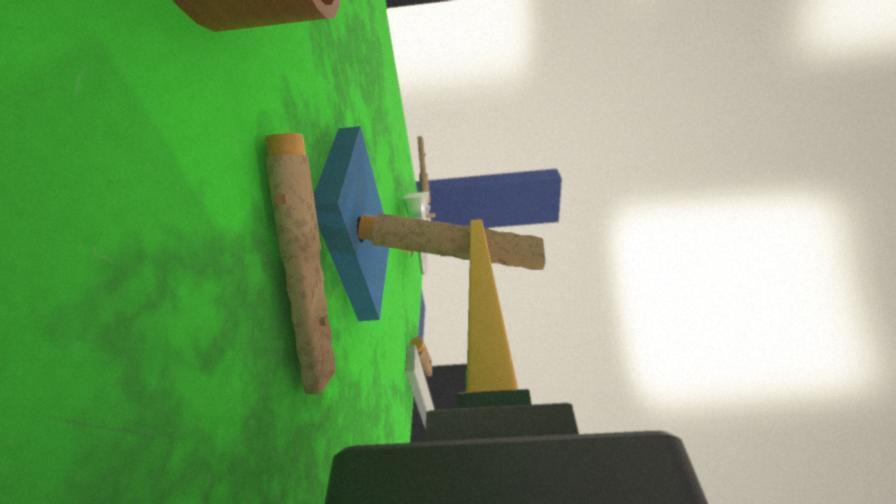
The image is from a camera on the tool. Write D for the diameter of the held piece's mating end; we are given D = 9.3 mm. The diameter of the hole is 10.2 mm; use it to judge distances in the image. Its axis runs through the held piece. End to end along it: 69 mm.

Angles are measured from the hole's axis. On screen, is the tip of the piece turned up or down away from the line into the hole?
up
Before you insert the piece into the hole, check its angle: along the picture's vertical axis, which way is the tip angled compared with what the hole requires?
Up
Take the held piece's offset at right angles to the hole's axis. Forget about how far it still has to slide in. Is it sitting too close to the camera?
Yes
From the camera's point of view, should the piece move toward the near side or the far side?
Toward the far side.
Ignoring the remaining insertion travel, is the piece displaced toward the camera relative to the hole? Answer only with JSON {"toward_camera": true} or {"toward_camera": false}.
{"toward_camera": true}
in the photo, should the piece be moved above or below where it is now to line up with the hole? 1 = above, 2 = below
2
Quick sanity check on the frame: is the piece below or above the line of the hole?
Above
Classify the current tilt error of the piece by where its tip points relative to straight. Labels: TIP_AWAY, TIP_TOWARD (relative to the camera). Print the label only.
TIP_TOWARD
